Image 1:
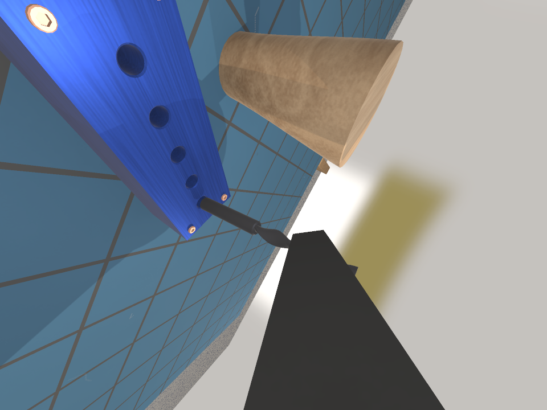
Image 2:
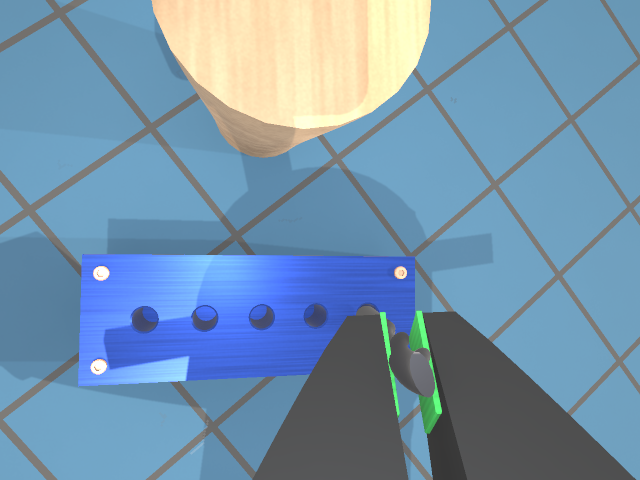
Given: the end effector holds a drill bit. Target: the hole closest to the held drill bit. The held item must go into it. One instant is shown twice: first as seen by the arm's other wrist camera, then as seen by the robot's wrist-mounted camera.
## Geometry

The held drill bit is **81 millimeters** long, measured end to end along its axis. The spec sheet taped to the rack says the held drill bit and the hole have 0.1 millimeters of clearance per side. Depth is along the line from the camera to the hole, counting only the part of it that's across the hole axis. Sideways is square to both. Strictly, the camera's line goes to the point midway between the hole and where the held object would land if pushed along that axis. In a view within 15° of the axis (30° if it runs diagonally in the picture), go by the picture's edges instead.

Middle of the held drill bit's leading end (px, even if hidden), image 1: (204, 203)
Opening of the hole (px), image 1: (202, 202)
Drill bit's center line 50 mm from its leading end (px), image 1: (282, 241)
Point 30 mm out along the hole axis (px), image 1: (245, 230)
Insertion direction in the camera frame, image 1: [-0.82, -0.47, 0.31]
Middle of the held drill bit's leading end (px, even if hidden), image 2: (366, 316)
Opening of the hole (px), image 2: (367, 314)
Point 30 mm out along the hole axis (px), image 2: (403, 329)
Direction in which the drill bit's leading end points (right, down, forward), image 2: [0.00, 0.07, 1.00]
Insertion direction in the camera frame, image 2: [-0.22, 0.04, 0.98]
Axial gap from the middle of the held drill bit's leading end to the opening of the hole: 2 mm
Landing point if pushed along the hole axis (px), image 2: (364, 315)
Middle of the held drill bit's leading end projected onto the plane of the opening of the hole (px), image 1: (201, 201)
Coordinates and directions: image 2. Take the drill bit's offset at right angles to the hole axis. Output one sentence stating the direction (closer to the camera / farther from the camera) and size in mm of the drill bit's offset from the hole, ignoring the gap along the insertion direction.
The drill bit is 1 mm closer to the camera.
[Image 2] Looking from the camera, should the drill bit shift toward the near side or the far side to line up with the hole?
Far side
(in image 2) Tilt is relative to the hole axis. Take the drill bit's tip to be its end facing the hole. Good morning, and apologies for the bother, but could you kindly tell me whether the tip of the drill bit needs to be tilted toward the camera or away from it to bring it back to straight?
Toward
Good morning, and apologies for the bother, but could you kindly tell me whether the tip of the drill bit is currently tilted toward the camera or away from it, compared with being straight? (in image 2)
Away
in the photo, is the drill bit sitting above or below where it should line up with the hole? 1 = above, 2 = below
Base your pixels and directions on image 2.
2
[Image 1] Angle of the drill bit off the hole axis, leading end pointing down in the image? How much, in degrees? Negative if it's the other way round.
5.4
